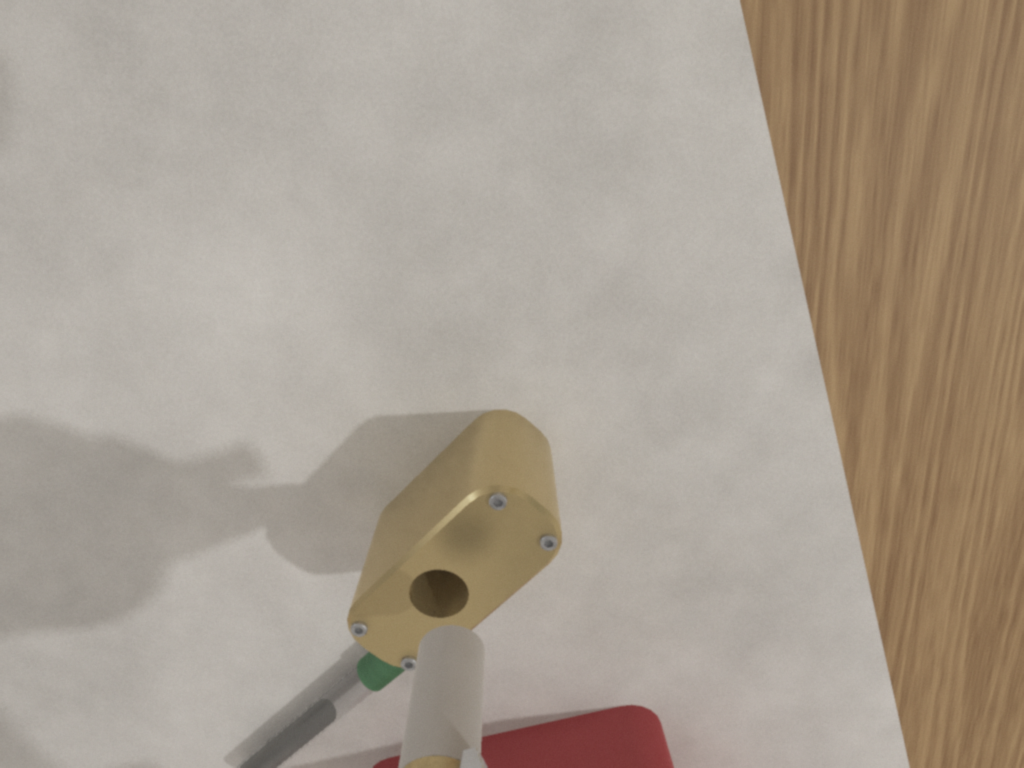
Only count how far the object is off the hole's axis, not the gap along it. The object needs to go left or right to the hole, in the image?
Left

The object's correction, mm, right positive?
-4.5 mm

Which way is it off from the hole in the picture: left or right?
Right

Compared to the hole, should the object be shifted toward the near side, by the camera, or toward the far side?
Toward the far side, 2.9 mm.

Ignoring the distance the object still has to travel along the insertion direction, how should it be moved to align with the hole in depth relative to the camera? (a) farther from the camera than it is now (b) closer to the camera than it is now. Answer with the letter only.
a
